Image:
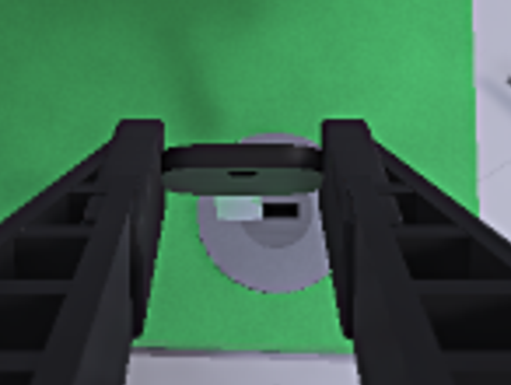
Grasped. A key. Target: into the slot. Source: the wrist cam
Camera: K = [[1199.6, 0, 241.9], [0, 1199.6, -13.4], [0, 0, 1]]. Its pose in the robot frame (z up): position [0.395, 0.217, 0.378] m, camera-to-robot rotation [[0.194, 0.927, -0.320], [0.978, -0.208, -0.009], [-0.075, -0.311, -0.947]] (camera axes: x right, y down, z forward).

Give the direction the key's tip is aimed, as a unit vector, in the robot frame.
[0.00, -0.08, -1.00]
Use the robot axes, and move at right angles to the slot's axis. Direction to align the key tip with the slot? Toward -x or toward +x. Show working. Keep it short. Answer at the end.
Move to the right ≈ 6.5 mm, along [0.19, 0.98, -0.07]
Move toward the bottom of the picture ≈ -3.7 mm, along [0.98, -0.20, 0.00]
x: 6.5 × 0.19 + -3.7 × 0.98 = -2.4 mm
Final answer: -x
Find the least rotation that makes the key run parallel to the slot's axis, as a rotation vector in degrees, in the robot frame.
[1, 1, 0]
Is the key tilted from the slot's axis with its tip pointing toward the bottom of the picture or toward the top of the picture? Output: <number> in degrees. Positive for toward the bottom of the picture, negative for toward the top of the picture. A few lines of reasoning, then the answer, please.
Tip at [240, 214]
30 mm back along its center line: [241, 182]
If it were straight, that would be at [240, 186]
The difference has a component of 4.5 px toward the top of the picture
At about 7.13 px/mm, that's 4.5 / 7.13 = 0.6 mm
Its rear end leans asin(0.6 / 30) = 1° that way, so its tip points toward the bottom of the picture
Final answer: +1
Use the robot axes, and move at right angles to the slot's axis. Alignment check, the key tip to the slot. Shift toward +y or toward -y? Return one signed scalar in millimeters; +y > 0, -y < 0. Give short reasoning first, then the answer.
Move to the right ≈ 6.5 mm, along [0.19, 0.98, -0.07]
Move toward the bottom of the picture ≈ -3.7 mm, along [0.98, -0.20, 0.00]
y: 6.5 × 0.98 + -3.7 × -0.2 = 7.1 mm
Final answer: +7.1
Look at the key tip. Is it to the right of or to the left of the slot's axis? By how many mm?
6.5 mm left
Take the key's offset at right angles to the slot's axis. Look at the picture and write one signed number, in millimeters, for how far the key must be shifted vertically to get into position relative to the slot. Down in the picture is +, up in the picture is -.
-3.7 mm
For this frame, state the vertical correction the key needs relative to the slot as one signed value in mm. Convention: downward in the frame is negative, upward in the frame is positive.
+3.7 mm
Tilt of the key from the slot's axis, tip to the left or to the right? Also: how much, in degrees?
0 degrees
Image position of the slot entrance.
[276, 210]
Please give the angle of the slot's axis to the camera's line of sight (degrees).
8
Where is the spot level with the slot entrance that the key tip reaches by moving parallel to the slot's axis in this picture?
[240, 231]
